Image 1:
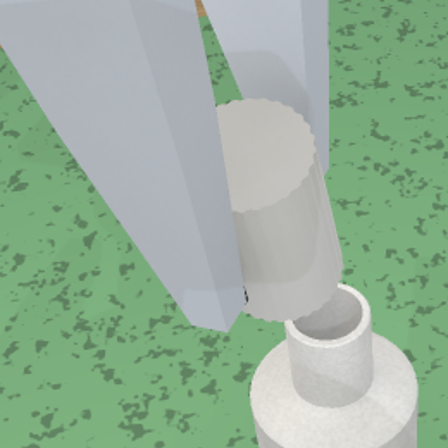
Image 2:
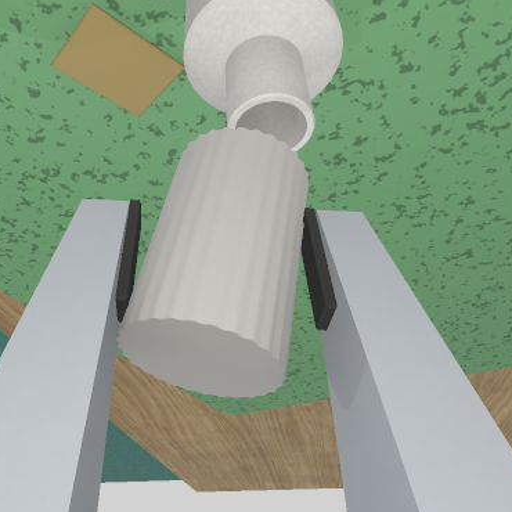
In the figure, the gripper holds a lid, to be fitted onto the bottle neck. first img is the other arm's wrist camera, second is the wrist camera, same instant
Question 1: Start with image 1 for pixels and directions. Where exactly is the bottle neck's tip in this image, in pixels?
[327, 312]

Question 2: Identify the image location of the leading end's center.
[283, 269]

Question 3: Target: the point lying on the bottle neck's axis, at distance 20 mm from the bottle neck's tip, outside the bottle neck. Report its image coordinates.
[319, 228]

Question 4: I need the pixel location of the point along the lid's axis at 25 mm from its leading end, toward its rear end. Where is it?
[251, 171]

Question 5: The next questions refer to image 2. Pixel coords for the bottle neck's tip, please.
[270, 129]

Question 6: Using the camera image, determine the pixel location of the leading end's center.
[242, 177]

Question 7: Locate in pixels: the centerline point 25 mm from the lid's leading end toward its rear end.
[206, 329]

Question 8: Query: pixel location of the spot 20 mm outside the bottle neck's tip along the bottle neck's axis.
[282, 220]

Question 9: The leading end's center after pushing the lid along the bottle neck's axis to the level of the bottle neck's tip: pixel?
[238, 110]

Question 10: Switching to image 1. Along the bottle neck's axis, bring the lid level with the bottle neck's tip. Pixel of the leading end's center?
[292, 332]

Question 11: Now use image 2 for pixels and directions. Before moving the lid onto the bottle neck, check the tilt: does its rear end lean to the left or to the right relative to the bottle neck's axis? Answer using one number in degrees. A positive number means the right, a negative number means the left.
-12

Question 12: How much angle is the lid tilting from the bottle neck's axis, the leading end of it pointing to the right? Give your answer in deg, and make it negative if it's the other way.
+12

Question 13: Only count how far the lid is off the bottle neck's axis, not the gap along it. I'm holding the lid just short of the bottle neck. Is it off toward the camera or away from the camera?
It's off toward the camera.

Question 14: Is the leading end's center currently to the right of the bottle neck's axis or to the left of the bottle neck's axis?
left

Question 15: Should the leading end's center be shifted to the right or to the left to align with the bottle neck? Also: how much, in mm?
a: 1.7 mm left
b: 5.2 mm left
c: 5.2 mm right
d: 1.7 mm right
c

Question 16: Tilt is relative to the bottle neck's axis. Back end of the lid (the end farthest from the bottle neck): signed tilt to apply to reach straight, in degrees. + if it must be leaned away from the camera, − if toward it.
3°

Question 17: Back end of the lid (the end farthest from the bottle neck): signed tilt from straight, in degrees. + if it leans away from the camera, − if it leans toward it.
-3°

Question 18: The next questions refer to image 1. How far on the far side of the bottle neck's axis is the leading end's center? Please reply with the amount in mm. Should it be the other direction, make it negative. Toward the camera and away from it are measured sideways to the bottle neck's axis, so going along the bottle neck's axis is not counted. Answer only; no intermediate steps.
-3.6
